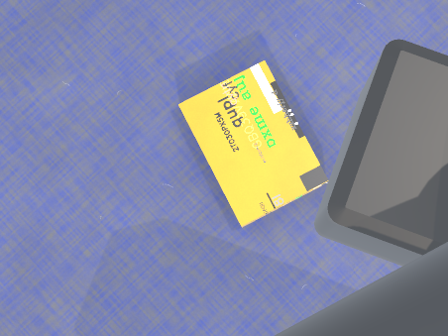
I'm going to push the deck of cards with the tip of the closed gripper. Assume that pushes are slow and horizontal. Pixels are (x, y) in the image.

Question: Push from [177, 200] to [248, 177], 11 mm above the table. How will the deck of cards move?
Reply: It slides, and turns counterclockwise by about 25° (seen from above).

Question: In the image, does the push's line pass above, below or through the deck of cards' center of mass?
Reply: Below it

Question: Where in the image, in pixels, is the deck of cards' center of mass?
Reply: [253, 144]

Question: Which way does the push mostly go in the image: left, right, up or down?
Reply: right
